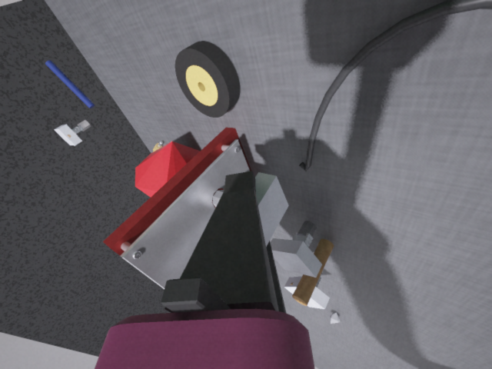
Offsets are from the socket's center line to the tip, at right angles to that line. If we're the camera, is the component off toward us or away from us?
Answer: toward us
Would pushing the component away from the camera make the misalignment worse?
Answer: No
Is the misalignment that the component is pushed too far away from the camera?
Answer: No
